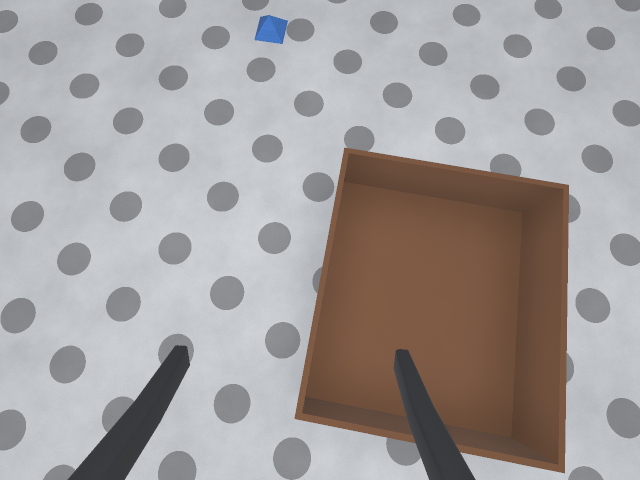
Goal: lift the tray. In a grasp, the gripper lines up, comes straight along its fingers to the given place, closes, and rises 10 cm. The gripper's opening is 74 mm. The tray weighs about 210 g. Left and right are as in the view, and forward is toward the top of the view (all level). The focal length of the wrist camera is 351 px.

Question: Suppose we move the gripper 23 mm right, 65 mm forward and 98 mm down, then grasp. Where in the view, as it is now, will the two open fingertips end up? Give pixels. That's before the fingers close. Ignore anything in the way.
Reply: [283, 242] and [393, 244]

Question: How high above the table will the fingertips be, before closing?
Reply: 59 mm

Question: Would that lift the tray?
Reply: No

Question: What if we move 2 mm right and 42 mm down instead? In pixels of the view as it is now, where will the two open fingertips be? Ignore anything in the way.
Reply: [224, 349] and [379, 351]

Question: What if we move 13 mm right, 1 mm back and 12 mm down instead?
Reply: [233, 357] and [421, 360]

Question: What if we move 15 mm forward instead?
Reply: [192, 312] and [392, 316]

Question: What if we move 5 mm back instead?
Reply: [187, 372] and [395, 376]
